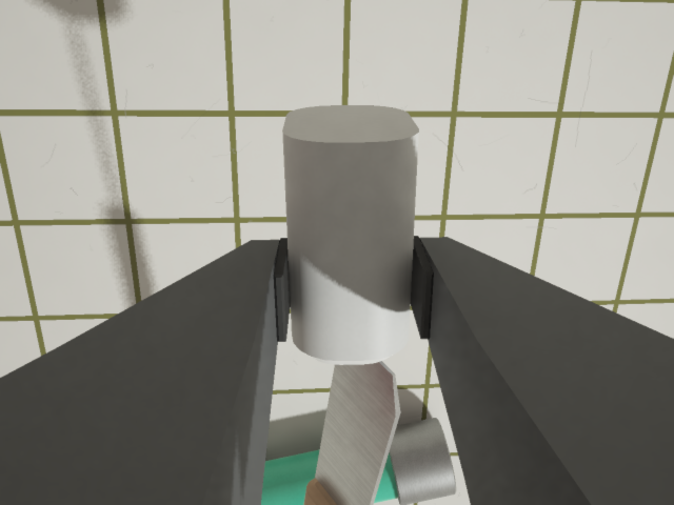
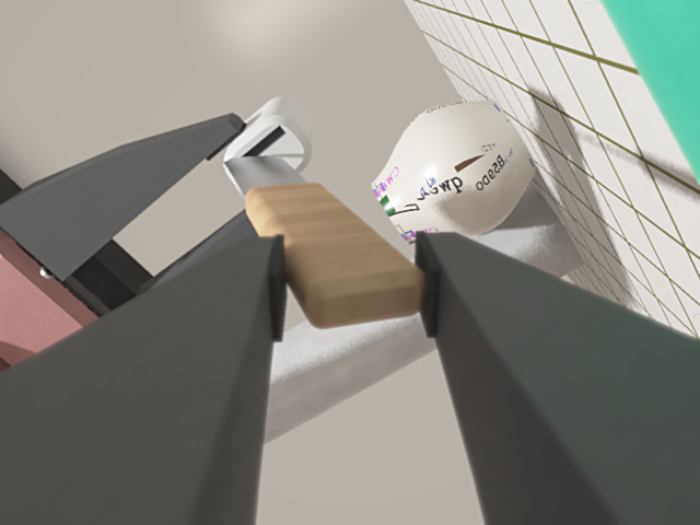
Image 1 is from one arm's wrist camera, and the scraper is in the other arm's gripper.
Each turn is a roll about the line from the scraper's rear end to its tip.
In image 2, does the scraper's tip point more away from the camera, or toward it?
Away
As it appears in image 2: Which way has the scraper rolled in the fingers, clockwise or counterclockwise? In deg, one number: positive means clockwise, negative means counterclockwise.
0
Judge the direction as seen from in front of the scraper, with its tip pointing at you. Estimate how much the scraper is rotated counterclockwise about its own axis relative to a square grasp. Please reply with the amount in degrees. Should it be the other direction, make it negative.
0
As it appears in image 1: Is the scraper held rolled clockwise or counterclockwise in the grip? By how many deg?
0°
